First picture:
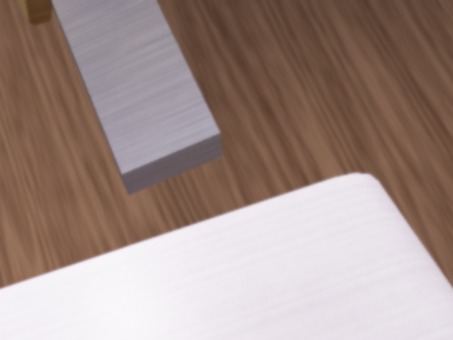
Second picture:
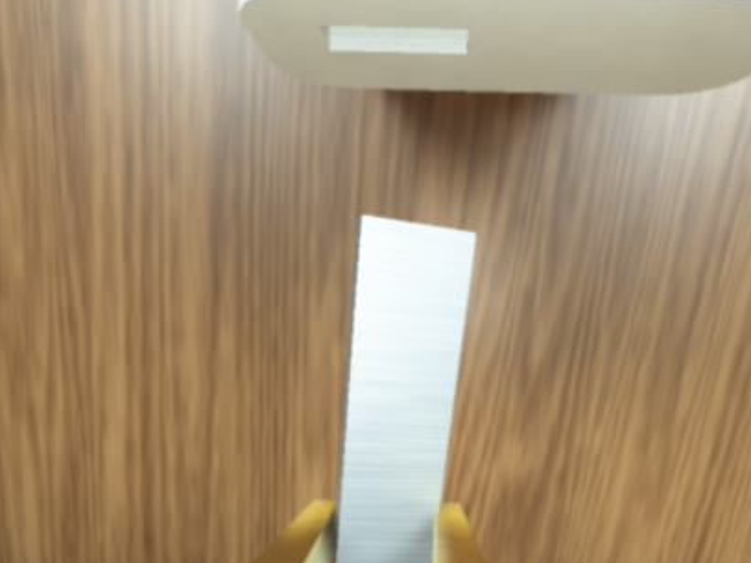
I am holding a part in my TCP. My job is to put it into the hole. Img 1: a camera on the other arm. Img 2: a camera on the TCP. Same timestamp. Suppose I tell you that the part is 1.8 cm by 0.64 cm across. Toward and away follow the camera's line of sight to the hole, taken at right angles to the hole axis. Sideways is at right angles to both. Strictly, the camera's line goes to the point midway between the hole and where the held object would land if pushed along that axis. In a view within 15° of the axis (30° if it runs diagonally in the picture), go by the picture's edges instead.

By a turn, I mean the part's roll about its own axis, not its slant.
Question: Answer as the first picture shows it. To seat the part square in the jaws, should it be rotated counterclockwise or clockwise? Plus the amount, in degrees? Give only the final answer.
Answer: 16 degrees clockwise

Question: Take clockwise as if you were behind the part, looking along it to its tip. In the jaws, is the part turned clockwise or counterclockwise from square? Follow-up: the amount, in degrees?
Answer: 16 degrees clockwise

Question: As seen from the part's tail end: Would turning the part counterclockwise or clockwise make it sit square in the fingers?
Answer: counterclockwise
